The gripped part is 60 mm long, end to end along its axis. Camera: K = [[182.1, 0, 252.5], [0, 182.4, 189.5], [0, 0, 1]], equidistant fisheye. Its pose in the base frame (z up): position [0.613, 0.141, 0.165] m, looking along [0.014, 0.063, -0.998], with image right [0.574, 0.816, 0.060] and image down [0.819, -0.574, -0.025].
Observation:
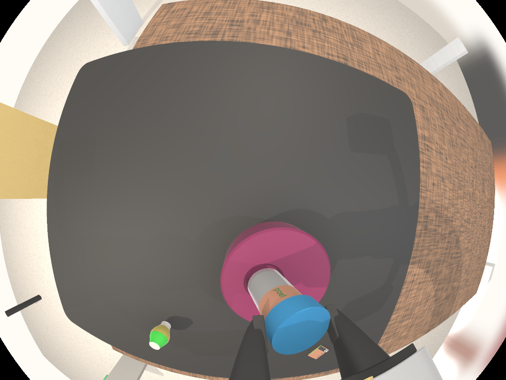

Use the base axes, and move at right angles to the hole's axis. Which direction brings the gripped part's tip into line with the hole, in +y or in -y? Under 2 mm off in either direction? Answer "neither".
neither
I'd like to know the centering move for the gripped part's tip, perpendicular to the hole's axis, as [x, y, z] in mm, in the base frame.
[1.0, -0.6, 0.0]
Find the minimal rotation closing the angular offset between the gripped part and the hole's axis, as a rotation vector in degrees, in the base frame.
[9, -7, 0]
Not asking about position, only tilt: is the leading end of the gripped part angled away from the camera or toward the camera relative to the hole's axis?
Toward
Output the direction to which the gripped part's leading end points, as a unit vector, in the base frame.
[-0.12, -0.16, -0.98]
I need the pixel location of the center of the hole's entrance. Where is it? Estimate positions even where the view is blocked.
[264, 282]
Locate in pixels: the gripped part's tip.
[265, 283]
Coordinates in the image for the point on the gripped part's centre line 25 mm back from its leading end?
[277, 300]
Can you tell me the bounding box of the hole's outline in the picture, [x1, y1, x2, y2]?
[246, 265, 282, 297]
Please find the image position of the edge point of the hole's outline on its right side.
[282, 277]
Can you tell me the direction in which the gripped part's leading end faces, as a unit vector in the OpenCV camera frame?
[-0.26, 0.02, 0.97]
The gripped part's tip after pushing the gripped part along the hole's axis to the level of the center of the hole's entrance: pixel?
[264, 280]
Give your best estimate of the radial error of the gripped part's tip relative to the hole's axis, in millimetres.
1.1 mm
